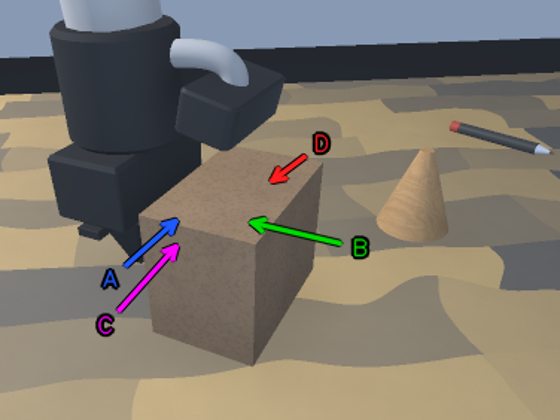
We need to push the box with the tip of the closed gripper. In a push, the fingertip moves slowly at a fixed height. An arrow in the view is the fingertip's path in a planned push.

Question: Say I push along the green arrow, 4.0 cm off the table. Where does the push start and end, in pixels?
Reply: From (339, 243) to (251, 222)

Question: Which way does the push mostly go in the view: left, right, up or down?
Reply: left

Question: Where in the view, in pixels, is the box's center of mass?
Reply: (238, 246)

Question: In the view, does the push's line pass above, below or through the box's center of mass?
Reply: Above it

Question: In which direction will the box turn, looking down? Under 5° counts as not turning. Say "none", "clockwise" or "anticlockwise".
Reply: anticlockwise
